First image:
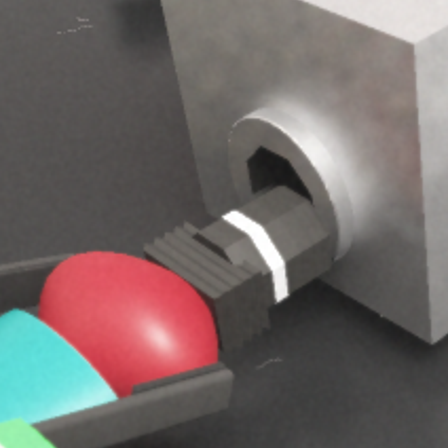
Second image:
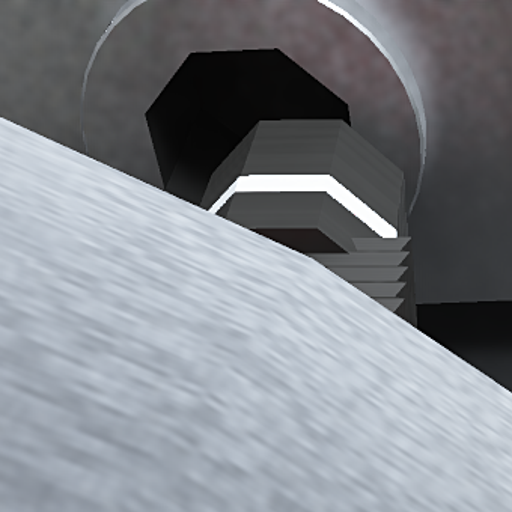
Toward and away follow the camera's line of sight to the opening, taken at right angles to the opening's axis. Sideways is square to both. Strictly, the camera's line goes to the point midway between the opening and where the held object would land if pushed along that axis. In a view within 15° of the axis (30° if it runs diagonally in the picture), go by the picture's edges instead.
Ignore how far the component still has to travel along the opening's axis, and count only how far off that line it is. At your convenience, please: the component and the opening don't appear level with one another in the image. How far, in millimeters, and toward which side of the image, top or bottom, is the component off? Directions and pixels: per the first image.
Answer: Toward the bottom, 10 mm
